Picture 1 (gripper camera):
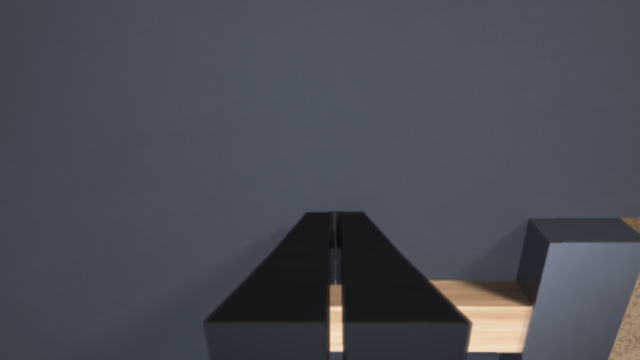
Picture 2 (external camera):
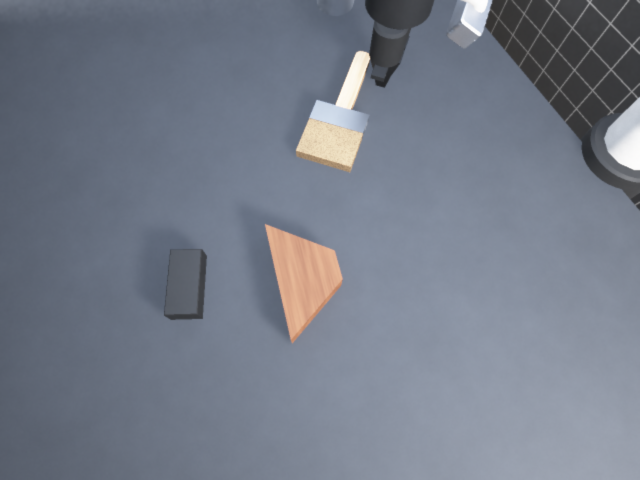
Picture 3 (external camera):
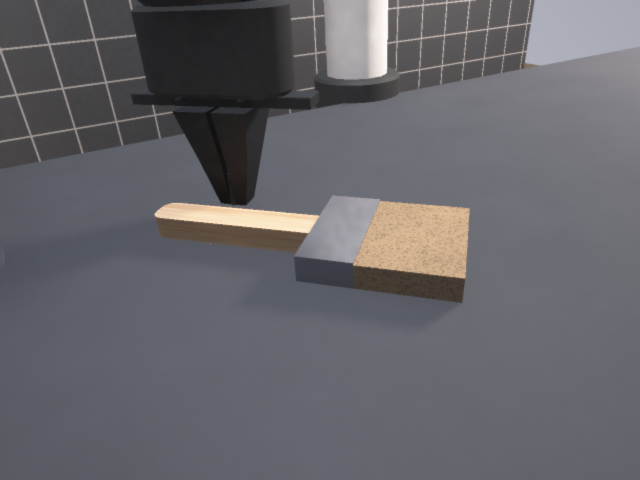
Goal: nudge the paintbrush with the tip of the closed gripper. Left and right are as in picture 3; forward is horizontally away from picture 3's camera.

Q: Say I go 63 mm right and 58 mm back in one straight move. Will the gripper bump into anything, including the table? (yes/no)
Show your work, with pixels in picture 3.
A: Path of the gripper's tip: [237, 201] to [352, 248]
Height above the table: 4 mm to 4 mm
After 36 mm, a finger hits the paintbrush at [275, 211].
Answer: yes
